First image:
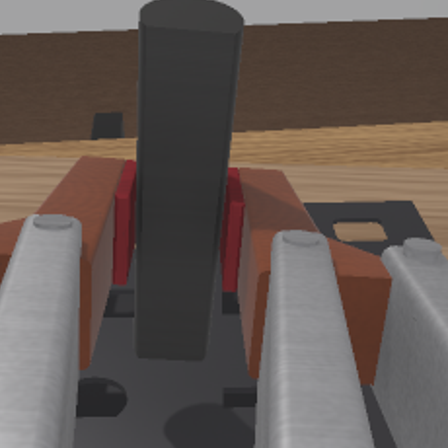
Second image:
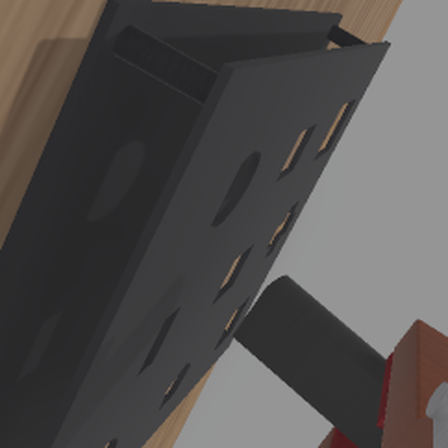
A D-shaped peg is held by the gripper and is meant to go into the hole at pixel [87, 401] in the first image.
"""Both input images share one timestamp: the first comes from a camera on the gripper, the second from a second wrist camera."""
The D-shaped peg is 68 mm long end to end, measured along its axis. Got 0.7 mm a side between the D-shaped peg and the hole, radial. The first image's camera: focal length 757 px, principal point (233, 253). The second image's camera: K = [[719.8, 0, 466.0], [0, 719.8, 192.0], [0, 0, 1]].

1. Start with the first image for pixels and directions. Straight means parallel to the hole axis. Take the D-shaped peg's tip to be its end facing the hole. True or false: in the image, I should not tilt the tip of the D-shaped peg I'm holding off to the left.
True
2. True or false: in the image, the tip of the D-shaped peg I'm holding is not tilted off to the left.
False
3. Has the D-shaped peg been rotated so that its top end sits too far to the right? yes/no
yes
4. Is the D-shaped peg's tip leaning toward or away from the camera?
It's leaning away from the camera.
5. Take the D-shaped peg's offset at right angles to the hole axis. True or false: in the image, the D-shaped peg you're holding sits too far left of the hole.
False
